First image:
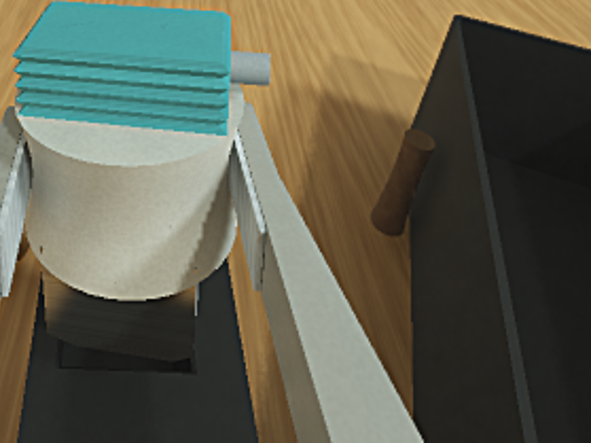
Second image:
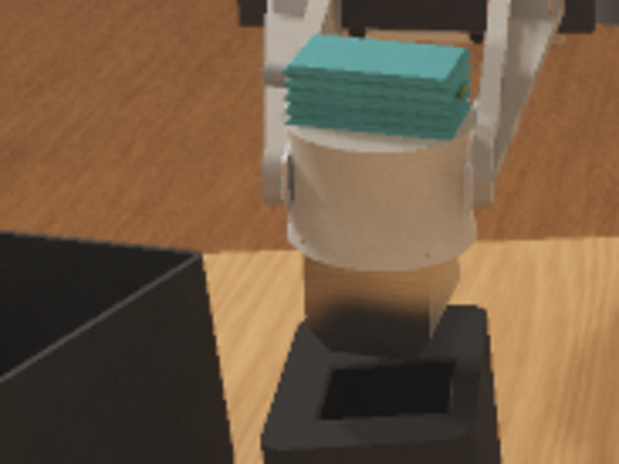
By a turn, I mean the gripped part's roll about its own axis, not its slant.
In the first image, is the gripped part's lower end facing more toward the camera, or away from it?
Away
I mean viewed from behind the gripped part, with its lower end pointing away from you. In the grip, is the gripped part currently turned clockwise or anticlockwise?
Clockwise
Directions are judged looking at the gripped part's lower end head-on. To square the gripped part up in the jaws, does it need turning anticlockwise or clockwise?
Clockwise
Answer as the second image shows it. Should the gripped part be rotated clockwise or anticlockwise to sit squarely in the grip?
Anticlockwise
